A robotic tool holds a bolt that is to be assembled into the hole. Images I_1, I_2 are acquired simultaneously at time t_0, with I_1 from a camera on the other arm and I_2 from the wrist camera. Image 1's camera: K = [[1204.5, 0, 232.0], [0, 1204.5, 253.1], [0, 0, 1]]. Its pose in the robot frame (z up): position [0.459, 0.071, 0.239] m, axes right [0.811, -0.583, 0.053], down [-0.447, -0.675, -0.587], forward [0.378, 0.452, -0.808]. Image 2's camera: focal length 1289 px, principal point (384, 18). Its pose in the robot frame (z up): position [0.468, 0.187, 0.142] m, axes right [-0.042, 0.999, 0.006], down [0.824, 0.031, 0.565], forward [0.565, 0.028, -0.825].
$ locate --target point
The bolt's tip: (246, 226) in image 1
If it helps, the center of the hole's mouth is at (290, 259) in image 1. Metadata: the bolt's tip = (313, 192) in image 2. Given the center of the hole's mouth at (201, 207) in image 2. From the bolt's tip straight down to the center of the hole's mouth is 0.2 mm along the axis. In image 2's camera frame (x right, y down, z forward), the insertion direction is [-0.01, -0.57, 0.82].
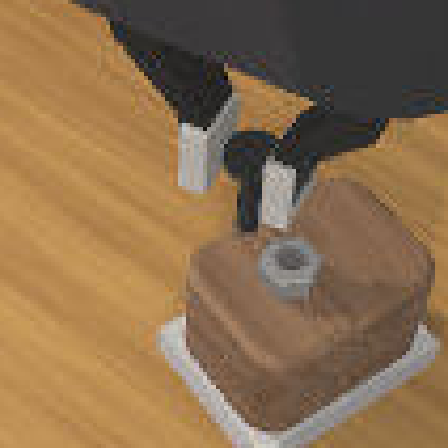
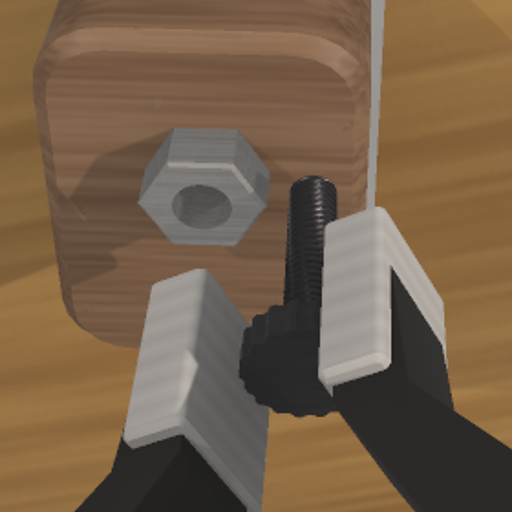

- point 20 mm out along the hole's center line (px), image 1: (300, 197)
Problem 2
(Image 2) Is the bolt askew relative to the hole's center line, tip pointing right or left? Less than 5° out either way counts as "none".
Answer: none
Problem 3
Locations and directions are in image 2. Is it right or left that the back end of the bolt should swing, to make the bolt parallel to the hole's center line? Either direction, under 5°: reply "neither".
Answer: neither
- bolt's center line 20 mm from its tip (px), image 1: (253, 161)
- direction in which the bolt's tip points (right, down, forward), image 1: [-0.06, 0.61, 0.79]
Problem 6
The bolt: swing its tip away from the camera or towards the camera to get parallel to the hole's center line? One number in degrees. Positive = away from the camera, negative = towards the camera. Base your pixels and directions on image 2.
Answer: 1
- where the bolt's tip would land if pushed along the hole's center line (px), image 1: (246, 227)
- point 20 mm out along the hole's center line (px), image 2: (177, 359)
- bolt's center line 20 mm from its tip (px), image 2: (308, 346)
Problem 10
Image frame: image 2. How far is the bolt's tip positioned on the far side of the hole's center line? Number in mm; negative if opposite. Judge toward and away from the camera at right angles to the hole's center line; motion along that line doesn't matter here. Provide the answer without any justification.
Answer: -4
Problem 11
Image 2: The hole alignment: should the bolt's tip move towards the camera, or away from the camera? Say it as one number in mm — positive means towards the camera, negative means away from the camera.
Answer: -4
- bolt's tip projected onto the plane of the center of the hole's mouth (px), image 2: (313, 190)
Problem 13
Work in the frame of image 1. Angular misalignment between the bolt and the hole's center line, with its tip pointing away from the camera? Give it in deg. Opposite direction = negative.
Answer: -1
